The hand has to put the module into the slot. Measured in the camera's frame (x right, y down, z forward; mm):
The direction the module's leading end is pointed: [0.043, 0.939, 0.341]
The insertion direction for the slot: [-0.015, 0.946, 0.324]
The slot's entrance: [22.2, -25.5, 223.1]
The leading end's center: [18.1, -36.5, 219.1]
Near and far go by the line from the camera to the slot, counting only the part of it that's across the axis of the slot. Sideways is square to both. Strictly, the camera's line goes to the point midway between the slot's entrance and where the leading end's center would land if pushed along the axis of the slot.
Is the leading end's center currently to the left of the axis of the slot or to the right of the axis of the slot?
left

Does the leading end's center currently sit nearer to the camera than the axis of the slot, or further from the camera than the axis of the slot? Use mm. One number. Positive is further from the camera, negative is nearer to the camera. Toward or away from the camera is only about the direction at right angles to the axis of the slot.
-0.6

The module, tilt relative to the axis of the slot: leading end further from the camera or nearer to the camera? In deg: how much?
further, 1°

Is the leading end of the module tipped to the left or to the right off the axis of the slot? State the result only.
right
